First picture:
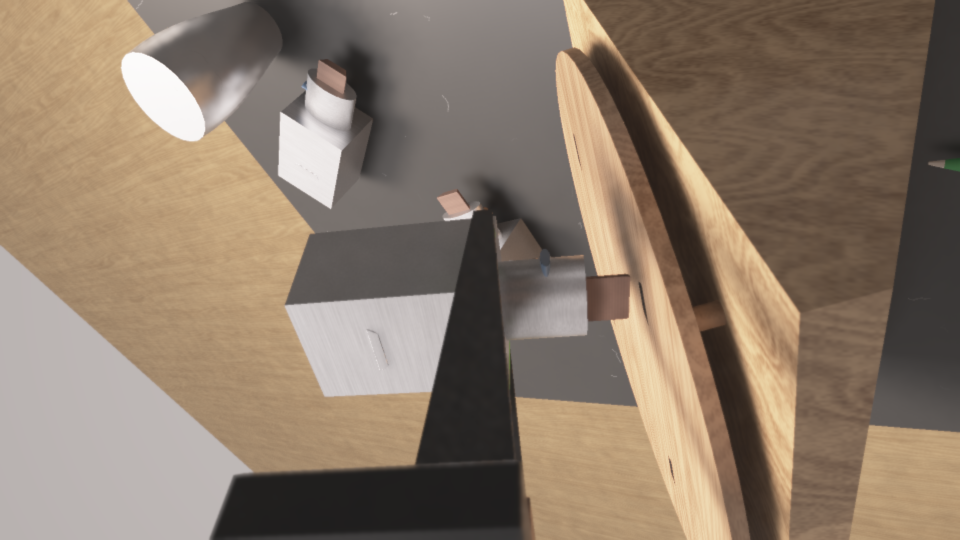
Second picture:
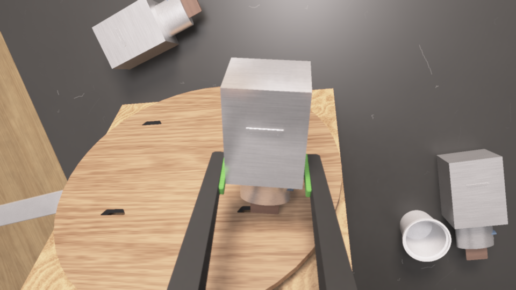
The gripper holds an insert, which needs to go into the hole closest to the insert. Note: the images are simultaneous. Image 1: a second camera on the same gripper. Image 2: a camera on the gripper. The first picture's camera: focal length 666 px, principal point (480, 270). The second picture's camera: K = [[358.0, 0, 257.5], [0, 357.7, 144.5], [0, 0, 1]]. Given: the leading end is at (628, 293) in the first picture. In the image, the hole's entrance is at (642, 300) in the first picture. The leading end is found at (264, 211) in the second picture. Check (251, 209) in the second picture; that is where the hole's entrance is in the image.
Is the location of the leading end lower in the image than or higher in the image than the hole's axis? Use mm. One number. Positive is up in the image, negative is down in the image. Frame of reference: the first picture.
2.6
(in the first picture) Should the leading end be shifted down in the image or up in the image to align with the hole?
down
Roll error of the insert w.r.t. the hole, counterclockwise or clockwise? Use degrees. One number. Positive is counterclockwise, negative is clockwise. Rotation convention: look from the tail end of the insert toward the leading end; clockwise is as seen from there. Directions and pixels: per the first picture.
0
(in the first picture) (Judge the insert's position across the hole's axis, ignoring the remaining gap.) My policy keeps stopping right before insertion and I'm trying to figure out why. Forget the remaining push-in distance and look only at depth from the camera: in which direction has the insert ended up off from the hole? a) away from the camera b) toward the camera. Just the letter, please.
b
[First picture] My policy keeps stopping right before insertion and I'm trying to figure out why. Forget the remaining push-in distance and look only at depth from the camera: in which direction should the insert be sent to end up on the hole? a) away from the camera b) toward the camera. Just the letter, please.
a
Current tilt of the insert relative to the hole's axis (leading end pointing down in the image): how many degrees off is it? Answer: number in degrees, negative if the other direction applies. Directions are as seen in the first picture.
12
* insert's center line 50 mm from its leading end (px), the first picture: (418, 308)
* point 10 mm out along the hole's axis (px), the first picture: (603, 312)
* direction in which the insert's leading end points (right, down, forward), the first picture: [0.99, -0.08, -0.10]
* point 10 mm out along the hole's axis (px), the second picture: (247, 197)
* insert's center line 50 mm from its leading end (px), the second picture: (266, 129)
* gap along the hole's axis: 3.7 mm
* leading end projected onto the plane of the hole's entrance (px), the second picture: (265, 215)
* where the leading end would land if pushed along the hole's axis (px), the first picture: (644, 289)
